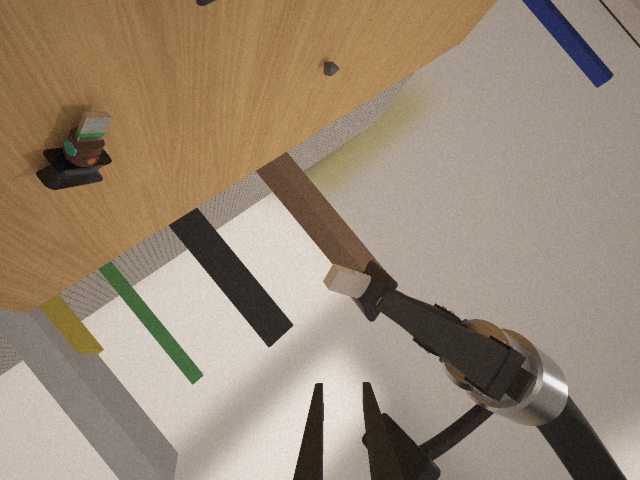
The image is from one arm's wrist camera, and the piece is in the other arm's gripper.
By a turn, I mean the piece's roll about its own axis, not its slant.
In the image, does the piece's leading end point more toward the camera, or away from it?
Toward
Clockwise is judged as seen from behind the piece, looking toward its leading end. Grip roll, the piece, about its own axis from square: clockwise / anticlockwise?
Anticlockwise
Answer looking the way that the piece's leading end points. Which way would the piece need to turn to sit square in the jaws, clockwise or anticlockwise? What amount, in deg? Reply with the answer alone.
11 deg clockwise
